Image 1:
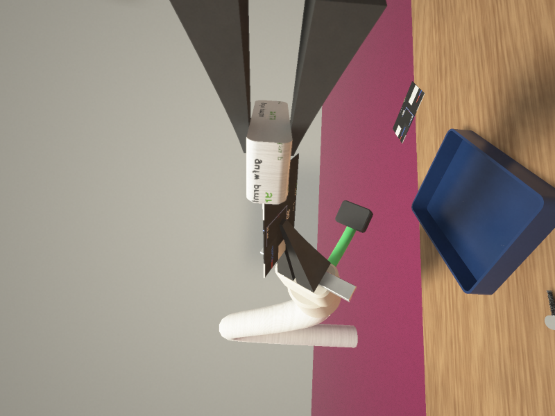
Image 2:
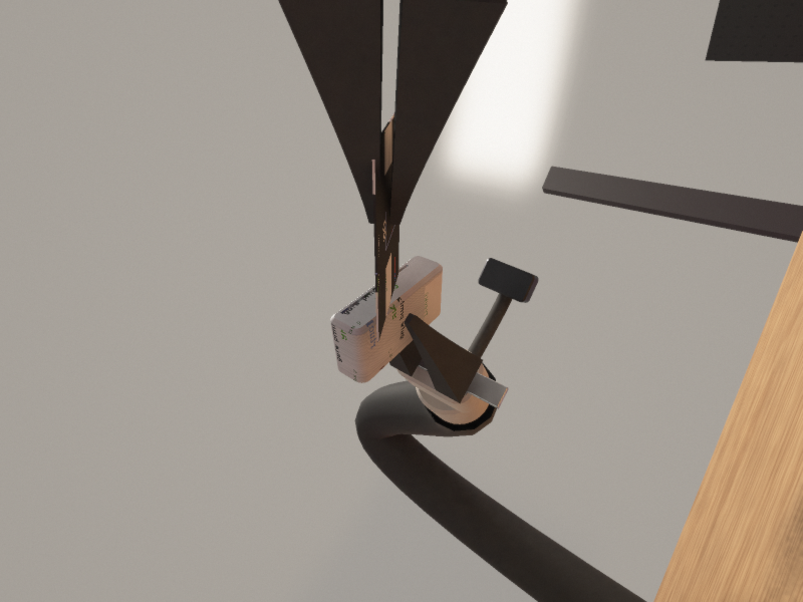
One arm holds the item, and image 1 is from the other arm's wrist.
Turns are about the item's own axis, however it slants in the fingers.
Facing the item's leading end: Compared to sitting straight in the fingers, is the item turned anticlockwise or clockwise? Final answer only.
anticlockwise
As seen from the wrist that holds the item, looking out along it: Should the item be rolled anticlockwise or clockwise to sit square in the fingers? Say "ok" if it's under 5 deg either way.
anticlockwise
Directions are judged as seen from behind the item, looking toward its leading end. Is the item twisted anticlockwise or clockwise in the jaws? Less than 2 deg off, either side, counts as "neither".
clockwise
